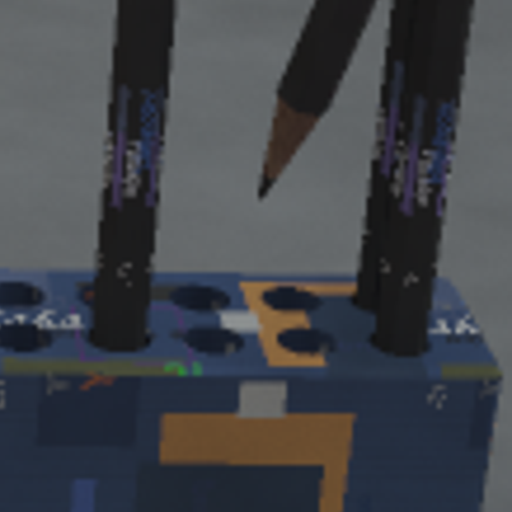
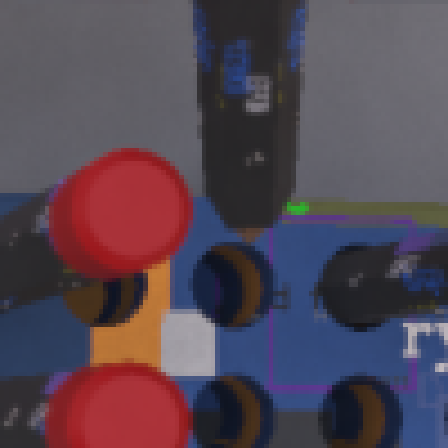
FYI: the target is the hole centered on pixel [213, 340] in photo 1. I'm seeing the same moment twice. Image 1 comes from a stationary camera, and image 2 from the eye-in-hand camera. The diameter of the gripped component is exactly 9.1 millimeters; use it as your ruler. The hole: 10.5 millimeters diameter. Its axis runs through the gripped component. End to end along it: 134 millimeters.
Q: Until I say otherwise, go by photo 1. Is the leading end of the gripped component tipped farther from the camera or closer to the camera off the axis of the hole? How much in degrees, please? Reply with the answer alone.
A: farther, 8°
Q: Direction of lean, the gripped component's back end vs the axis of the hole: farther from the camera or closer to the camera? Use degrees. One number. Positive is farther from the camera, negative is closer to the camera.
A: -8
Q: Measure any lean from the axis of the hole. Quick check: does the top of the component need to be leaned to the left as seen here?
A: Yes.
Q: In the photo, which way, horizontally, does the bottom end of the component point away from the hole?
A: Left
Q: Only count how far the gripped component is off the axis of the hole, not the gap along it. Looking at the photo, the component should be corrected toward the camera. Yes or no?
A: No
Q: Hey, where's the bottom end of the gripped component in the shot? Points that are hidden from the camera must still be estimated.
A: (260, 197)
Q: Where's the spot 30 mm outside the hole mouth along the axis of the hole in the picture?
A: (230, 170)
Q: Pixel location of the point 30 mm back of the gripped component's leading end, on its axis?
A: (328, 40)
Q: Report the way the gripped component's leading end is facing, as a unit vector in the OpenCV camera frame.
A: [-0.35, 0.79, 0.49]
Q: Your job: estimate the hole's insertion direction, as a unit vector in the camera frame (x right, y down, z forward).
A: [-0.10, 0.92, 0.39]
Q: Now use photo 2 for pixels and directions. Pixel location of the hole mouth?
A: (233, 285)
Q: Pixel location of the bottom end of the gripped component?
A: (249, 240)
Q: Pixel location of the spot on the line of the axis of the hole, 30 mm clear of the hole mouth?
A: (296, 271)
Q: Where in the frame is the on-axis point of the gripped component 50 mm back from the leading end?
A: (249, 92)
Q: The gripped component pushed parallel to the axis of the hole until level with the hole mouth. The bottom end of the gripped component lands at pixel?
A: (197, 255)
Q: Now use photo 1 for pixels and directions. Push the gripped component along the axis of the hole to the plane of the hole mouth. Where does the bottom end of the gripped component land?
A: (243, 349)
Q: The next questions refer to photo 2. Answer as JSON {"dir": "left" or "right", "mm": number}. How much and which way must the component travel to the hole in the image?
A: {"dir": "right", "mm": 4.5}
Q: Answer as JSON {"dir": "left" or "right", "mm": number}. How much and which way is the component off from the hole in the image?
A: {"dir": "left", "mm": 4.5}
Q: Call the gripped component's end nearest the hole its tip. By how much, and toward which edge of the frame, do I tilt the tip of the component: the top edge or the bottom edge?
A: 11° toward the top edge
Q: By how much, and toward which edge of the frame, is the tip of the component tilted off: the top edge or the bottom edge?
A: 11° toward the bottom edge
